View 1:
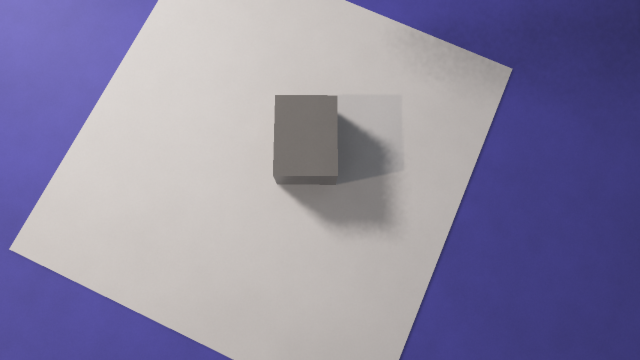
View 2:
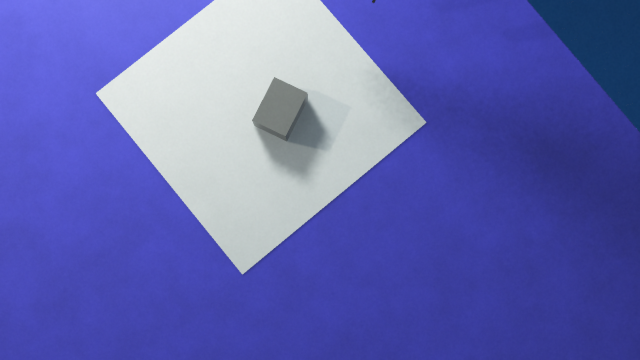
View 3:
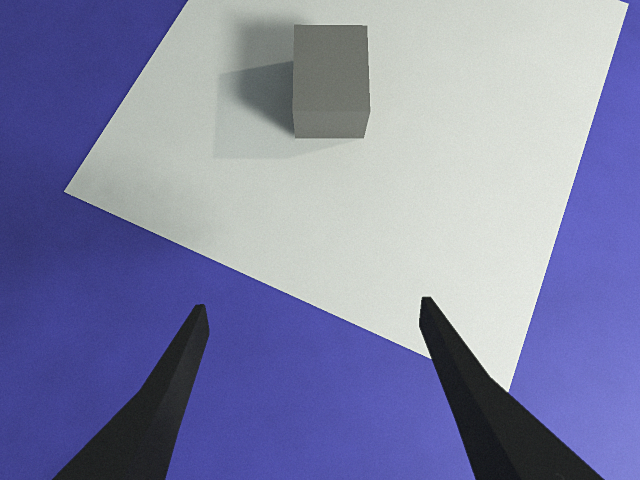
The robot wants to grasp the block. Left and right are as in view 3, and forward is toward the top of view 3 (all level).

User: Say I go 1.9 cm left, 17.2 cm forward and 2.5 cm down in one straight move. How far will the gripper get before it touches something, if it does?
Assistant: All the way
